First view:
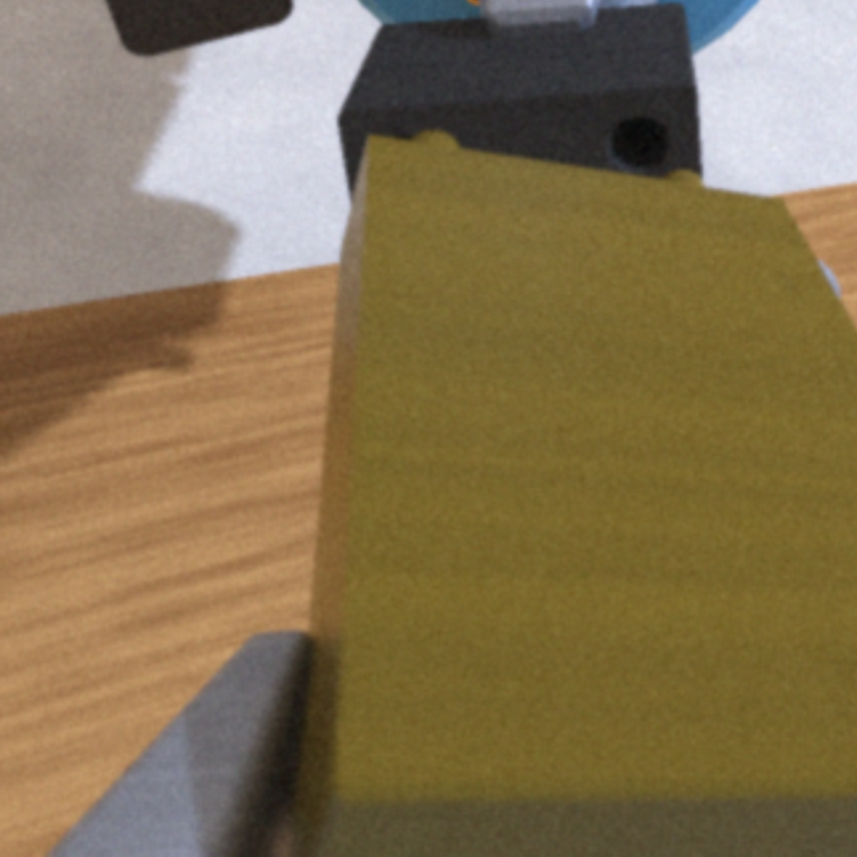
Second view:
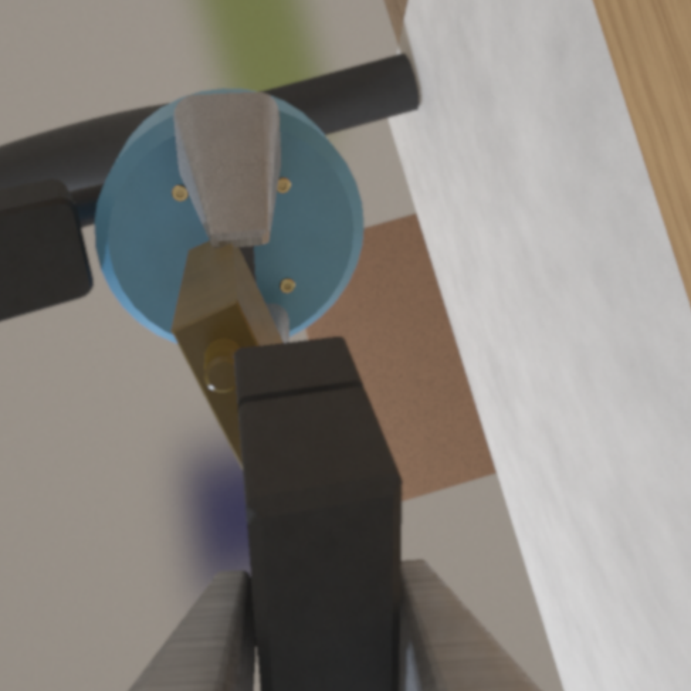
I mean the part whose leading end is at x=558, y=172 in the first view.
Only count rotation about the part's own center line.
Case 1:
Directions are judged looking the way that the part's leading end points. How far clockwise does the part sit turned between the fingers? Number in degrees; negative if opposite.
20
